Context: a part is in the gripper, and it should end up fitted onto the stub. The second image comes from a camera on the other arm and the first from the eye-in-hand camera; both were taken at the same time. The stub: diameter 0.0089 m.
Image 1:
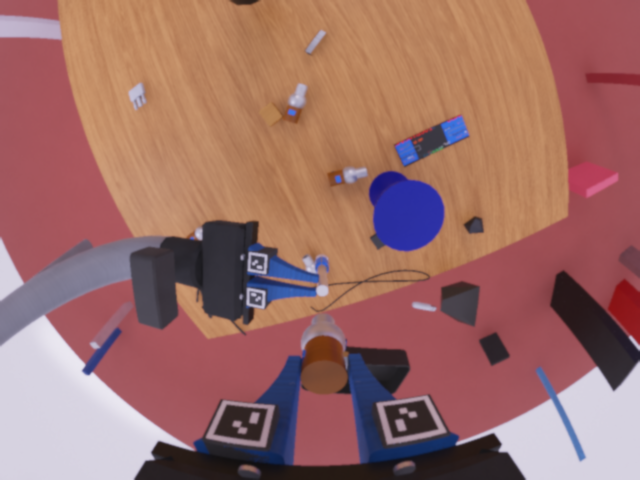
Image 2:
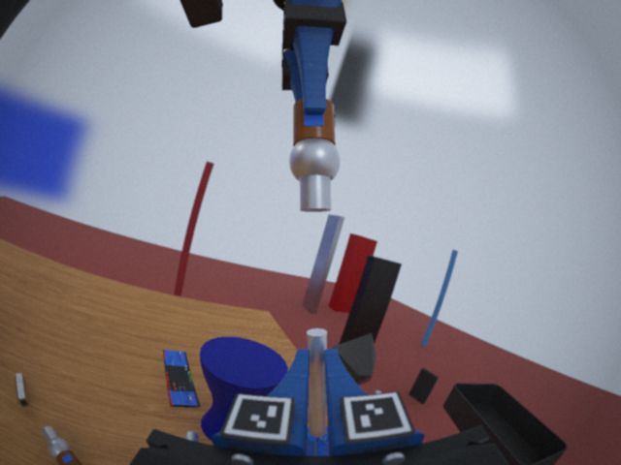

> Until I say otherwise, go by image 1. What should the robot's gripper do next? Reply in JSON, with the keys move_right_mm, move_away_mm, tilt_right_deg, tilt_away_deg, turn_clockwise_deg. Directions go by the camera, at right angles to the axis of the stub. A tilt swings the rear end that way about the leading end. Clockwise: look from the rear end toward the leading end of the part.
{"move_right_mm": 0.0, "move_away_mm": -0.2, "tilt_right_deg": 0, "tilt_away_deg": 0, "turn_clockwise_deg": 0}
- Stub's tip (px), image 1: [322, 290]
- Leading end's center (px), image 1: [323, 323]
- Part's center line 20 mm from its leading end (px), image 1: [323, 341]
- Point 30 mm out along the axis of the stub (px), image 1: [322, 306]
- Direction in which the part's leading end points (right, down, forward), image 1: [0.00, -0.16, 0.99]
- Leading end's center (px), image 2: [315, 210]
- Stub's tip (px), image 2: [316, 332]
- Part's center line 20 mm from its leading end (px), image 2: [314, 164]
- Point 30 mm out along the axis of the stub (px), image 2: [316, 265]
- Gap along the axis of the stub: 53.1 mm
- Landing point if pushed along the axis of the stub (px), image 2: [317, 332]
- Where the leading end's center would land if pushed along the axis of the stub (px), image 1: [322, 291]
